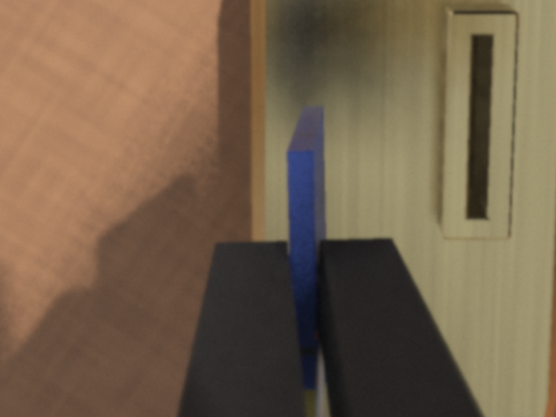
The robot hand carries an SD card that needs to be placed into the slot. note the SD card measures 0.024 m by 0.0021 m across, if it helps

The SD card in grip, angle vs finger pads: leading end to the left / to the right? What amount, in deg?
6° right
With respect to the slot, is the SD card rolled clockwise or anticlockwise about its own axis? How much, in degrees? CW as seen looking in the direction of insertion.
2° anticlockwise
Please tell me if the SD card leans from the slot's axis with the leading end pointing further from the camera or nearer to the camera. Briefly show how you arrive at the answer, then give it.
Leading end at (316, 218)
30 mm back along its center line: (304, 296)
If it were straight, that would be at (323, 343)
The difference has a component of 49.0 px nearer to the camera
At about 11.79 px/mm, that's 49.0 / 11.79 = 4.2 mm
Its rear end leans asin(4.2 / 30) = 8° that way, so its leading end points further from the camera
=> further
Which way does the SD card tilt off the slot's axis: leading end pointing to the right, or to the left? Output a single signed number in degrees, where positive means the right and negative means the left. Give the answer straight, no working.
0
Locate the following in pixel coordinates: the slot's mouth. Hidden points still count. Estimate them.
(480, 128)
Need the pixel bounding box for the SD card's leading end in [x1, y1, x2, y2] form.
[303, 105, 328, 330]
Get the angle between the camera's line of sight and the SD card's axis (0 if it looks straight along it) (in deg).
12
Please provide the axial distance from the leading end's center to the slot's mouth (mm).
30.6
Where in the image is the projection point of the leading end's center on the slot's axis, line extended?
(526, 203)
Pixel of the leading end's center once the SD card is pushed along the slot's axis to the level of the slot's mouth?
(311, 140)
